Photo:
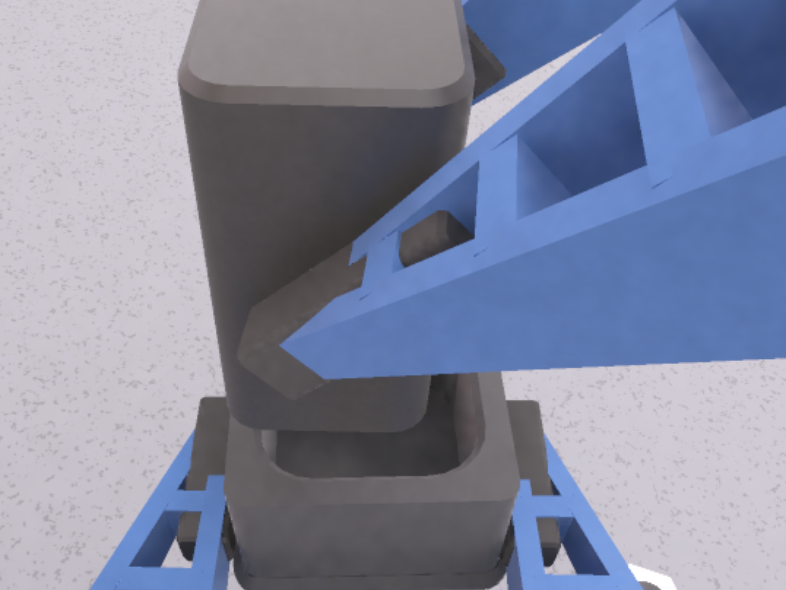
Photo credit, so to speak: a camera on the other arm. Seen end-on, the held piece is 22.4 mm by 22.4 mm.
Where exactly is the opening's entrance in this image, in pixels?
(367, 381)
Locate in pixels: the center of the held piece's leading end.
(329, 357)
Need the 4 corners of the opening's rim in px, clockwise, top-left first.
(268, 306), (460, 302), (484, 470), (257, 475)
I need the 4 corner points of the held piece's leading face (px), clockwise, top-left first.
(250, 294), (412, 298), (419, 431), (232, 427)
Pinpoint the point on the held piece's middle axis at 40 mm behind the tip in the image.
(329, 43)
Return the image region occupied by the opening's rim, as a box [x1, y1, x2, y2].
[257, 302, 484, 475]
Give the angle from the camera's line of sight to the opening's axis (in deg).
37°
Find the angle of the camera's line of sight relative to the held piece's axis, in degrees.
40°
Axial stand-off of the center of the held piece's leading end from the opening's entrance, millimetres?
11.2 mm
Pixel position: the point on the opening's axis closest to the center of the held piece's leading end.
(367, 327)
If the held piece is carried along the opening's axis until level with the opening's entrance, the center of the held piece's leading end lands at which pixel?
(331, 411)
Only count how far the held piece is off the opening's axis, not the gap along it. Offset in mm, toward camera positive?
4.6 mm
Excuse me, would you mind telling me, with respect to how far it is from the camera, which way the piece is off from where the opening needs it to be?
Too near the camera
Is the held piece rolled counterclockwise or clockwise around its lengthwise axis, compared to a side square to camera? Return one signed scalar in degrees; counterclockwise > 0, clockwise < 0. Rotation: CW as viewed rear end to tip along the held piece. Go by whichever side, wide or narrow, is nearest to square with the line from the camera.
-2
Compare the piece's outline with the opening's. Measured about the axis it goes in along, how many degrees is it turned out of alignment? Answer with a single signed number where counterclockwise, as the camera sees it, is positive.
-2 degrees
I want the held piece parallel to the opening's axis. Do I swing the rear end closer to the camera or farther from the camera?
Closer
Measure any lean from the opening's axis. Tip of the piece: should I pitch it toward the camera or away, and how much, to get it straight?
Away, 2°
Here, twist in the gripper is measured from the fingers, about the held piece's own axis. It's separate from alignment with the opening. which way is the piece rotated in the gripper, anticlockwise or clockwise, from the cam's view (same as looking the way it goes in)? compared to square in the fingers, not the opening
anticlockwise
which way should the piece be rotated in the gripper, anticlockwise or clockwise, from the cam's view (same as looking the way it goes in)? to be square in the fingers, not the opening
clockwise
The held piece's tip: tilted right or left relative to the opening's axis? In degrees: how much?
Left, 2°
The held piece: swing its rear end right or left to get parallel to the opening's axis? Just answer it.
Left
